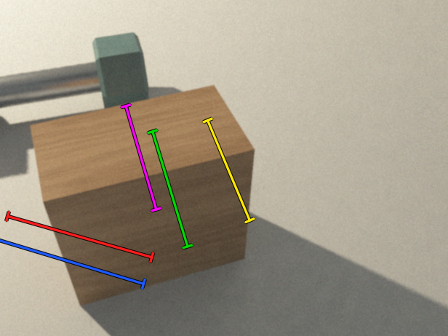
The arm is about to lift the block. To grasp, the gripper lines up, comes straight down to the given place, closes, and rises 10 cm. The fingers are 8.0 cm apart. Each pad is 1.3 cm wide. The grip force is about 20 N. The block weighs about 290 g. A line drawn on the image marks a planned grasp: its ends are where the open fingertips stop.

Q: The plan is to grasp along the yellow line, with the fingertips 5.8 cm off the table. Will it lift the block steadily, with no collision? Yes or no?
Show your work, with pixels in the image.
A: Open fingertips: (207, 120) and (249, 220)
Way in: clear.
The fingers overlap it by 3.0 cm from their tips.
Width at the pads: 5.5 cm
Once gripped, the pads press on it head-on.
Weight: about 290 g
Center of mass: (145, 197), 4.8 cm horizontally from the middle of where it's gripped
The pads can hold that.
Answer: Yes
